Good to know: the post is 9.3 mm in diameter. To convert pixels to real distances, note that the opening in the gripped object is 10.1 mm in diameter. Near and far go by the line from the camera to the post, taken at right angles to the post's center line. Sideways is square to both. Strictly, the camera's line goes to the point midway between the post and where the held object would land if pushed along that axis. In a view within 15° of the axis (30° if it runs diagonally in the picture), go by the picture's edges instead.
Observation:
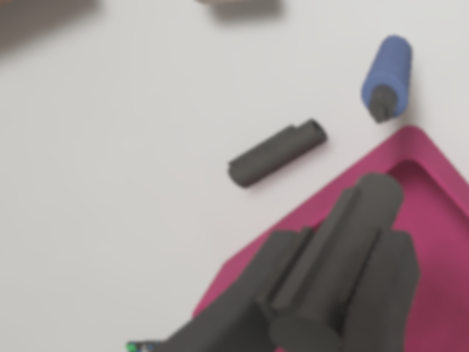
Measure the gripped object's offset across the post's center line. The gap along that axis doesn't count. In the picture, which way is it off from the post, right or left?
right
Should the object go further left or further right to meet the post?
left
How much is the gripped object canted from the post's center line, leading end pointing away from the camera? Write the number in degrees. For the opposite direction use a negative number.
-10
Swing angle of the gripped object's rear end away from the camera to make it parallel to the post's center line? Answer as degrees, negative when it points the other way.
-10
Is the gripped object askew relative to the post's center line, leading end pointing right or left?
right
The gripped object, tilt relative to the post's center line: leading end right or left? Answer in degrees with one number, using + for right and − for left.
9
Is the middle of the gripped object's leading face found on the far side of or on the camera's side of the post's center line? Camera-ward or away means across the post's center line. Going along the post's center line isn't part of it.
far side
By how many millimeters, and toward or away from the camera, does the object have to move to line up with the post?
12.3 mm toward the camera.
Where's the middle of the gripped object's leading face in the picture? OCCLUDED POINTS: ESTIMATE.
(380, 192)
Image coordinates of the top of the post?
(378, 120)
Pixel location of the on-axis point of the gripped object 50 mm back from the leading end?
(313, 324)
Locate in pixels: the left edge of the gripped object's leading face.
(355, 184)
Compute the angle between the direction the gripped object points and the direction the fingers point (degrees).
0°
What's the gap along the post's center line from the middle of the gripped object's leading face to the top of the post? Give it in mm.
24.6 mm
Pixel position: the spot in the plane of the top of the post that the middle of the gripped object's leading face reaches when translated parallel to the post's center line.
(386, 160)
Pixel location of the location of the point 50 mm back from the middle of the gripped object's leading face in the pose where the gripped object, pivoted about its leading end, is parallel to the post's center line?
(360, 301)
